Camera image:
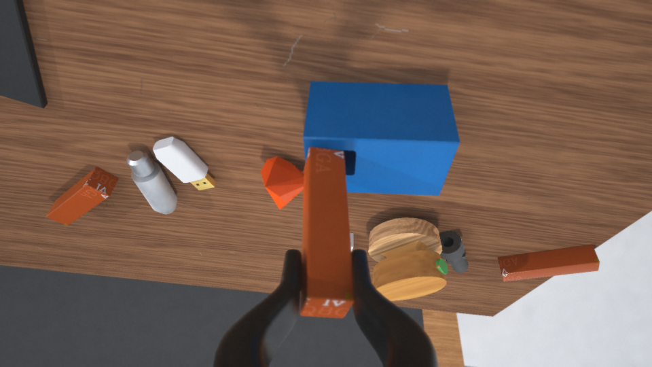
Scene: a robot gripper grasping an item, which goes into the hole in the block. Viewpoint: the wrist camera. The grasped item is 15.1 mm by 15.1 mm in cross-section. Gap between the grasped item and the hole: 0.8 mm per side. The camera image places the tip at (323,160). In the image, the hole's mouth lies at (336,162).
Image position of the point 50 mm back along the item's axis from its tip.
(325,265)

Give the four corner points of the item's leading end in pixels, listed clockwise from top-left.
(309,145), (344,150), (336,174), (303,169)

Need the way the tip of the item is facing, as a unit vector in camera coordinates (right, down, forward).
[-0.02, -0.77, 0.64]

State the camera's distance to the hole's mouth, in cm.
16.3 cm

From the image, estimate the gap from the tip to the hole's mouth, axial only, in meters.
0.0010 m

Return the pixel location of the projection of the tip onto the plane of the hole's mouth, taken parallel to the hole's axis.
(323,158)

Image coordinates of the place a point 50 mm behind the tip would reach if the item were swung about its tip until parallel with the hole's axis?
(314,268)

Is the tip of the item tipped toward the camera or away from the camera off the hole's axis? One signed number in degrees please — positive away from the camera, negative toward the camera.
+3

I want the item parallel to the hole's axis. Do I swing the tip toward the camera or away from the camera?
toward

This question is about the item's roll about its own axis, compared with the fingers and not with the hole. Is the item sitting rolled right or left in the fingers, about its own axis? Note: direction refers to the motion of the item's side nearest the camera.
right

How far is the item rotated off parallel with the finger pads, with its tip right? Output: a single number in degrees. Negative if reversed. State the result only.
-1

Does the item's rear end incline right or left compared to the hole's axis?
right

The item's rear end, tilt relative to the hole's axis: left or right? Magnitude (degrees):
right, 4°

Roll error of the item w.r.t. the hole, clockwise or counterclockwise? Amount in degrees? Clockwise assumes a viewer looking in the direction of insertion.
clockwise, 13°

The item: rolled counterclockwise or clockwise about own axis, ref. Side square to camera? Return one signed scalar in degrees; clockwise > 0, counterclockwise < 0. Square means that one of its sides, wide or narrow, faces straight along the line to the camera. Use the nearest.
+12

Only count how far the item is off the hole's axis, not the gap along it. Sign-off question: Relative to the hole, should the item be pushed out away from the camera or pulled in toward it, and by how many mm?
Out away from the camera, 2.2 mm

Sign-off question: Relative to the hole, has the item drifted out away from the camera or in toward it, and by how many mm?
In toward the camera, 2.2 mm
